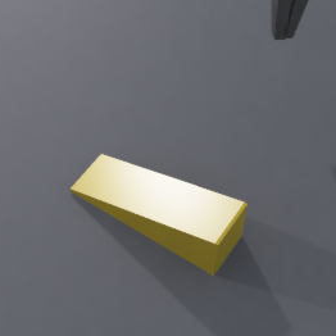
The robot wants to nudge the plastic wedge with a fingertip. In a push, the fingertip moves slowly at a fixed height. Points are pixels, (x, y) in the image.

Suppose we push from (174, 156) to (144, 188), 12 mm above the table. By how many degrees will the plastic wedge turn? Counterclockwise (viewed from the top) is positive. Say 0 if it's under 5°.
20
